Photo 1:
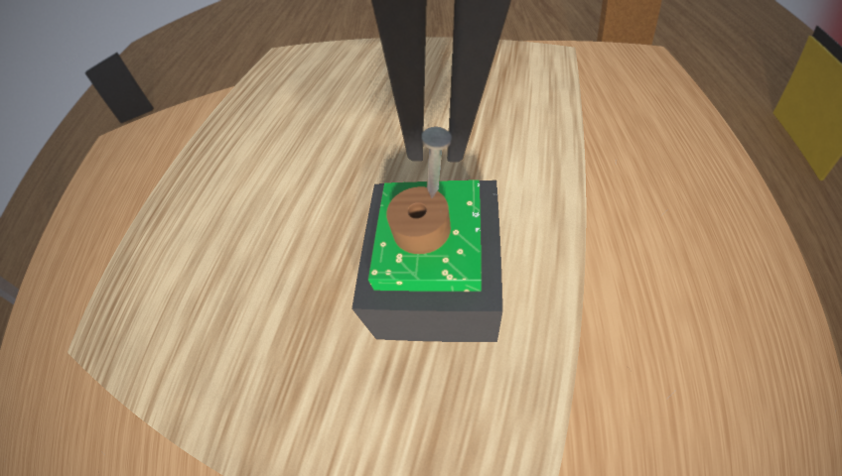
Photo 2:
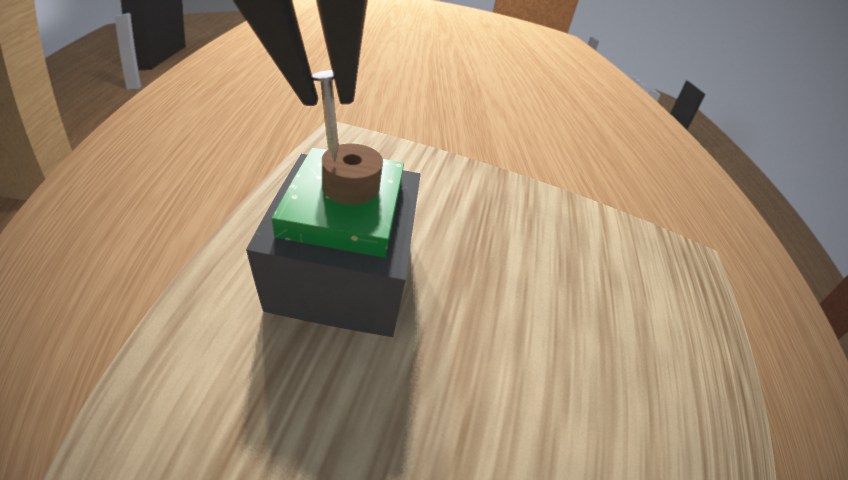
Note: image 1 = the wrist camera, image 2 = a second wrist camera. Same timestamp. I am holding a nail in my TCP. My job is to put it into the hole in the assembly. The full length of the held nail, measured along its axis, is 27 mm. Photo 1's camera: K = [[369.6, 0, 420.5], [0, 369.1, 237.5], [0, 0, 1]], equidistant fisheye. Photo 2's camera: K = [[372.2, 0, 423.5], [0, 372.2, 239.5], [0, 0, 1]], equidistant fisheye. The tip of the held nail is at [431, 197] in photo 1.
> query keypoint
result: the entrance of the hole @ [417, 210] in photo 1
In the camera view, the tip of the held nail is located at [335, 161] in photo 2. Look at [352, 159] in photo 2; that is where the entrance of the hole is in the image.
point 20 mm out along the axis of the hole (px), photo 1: [406, 166]
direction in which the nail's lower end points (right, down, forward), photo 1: [-0.02, 0.48, 0.88]
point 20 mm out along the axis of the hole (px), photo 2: [357, 101]
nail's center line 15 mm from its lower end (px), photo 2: [329, 115]
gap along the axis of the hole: 1 mm
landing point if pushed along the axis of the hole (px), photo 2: [334, 164]
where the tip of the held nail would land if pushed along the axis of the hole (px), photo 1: [432, 199]
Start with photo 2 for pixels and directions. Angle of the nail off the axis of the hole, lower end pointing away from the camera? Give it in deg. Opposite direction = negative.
-6
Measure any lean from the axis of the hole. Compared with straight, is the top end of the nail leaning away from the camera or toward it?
Away
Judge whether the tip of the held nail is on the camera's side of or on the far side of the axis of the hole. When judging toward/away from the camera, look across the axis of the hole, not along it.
camera's side
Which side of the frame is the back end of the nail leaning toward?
Left
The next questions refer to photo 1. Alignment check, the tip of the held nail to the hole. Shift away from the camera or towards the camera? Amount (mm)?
3 mm towards
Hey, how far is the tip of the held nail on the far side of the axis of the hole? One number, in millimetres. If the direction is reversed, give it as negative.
+3
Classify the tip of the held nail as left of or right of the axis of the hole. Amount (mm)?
5 mm right
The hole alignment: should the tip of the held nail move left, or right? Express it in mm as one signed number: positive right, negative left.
-5
